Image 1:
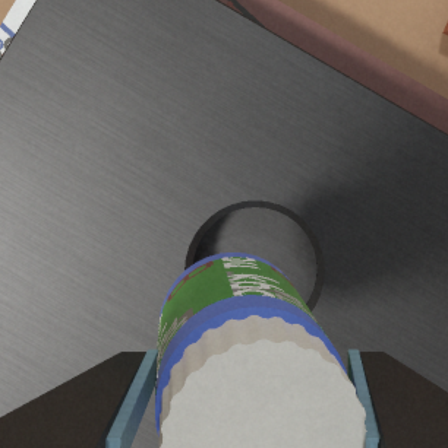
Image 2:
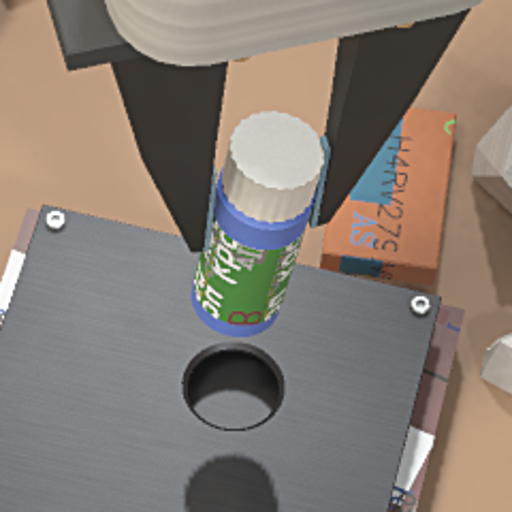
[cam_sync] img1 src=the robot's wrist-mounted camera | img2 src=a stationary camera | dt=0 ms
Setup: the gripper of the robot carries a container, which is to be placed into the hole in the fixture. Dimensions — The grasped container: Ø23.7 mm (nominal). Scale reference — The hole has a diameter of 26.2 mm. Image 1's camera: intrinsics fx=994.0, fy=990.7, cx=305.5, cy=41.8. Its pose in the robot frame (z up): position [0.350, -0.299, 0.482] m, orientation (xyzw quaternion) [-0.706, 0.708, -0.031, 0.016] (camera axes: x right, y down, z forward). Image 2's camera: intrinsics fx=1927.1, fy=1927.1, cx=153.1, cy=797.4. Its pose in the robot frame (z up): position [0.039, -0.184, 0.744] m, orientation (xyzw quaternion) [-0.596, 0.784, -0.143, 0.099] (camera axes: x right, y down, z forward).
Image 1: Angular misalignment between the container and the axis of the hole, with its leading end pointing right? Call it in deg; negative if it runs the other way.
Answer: -7

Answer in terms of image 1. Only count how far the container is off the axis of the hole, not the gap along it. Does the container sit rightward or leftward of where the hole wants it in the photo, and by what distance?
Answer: Leftward, 2.6 mm

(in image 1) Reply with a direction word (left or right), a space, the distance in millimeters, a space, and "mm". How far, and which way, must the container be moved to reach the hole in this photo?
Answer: right 2.6 mm

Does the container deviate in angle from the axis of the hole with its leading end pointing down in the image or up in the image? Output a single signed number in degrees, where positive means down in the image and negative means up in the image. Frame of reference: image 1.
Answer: 0

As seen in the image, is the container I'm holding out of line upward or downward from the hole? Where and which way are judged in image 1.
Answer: downward
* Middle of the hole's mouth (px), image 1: [254, 270]
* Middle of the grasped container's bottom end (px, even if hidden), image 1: [231, 322]
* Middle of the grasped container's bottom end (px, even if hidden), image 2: [234, 303]
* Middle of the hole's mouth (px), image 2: [233, 386]
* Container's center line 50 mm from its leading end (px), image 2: [269, 177]
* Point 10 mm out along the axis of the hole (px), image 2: [235, 366]
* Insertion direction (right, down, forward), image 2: [-0.02, 0.34, 0.94]
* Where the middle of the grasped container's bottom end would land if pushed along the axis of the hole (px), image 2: [226, 392]
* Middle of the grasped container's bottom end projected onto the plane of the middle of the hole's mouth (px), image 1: [242, 277]

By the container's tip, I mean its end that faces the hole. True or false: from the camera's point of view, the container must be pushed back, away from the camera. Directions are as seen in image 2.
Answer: True
